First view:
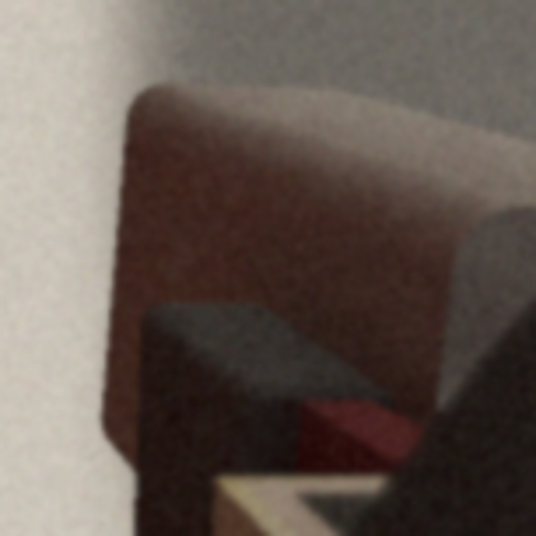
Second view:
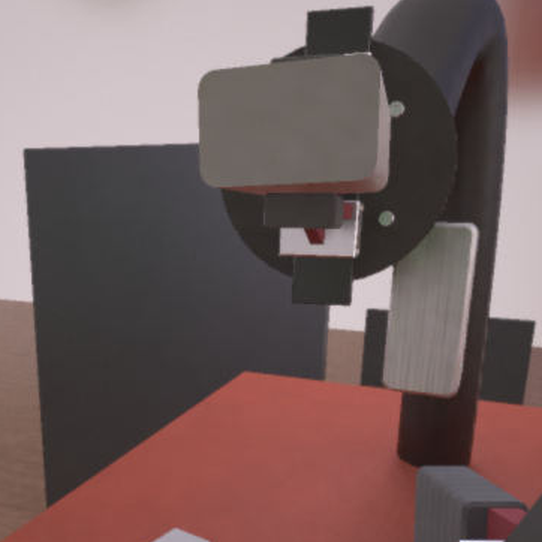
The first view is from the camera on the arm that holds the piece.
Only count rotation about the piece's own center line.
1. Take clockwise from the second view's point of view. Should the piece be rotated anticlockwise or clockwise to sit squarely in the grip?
Clockwise
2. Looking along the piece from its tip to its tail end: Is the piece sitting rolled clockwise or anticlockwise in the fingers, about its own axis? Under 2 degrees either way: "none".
Anticlockwise
